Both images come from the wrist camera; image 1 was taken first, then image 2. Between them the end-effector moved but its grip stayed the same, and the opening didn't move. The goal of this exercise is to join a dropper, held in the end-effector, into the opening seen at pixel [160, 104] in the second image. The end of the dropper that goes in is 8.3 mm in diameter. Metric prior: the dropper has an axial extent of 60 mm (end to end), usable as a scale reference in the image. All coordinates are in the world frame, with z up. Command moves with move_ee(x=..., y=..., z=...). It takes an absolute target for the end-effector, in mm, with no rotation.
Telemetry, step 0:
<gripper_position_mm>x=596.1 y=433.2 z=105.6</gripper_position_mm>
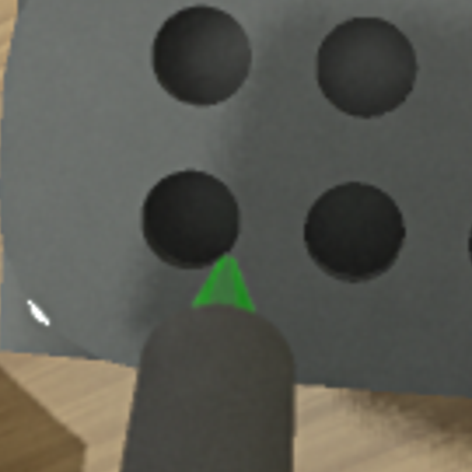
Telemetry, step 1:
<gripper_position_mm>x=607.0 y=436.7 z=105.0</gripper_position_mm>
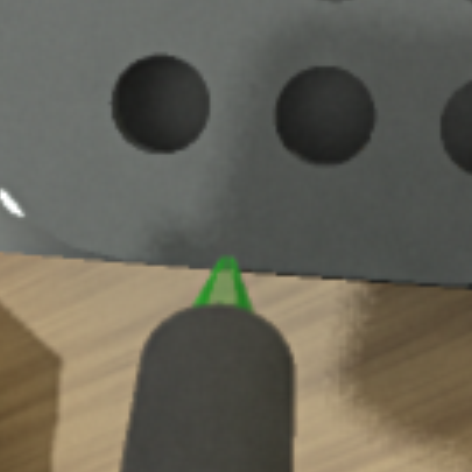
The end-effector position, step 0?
x=596.1 y=433.2 z=105.6
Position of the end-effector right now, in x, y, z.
x=607.0 y=436.7 z=105.0
